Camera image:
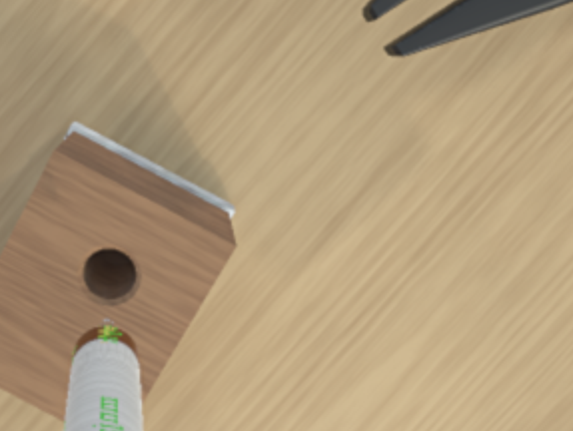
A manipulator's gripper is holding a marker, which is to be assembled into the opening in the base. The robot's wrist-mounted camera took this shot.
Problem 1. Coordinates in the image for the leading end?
(106, 321)

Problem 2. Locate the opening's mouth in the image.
(109, 275)

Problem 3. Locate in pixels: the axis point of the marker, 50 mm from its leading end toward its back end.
(104, 409)

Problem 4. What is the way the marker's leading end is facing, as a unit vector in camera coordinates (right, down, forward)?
[0.02, -0.24, 0.97]

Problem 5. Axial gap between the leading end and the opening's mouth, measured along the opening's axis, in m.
0.0272 m

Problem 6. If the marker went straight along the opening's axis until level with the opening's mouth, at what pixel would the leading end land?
(115, 288)

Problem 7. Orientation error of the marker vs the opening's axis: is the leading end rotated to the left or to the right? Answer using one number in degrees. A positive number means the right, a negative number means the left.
-5

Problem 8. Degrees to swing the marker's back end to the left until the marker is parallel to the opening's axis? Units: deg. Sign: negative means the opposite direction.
+5

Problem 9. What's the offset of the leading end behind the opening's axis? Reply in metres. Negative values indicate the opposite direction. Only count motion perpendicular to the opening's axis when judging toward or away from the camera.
+0.0035

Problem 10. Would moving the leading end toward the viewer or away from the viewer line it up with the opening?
Toward

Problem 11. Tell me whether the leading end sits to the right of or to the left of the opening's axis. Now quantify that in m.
Right, 0.0030 m

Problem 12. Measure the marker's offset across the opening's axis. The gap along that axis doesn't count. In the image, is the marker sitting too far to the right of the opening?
Yes
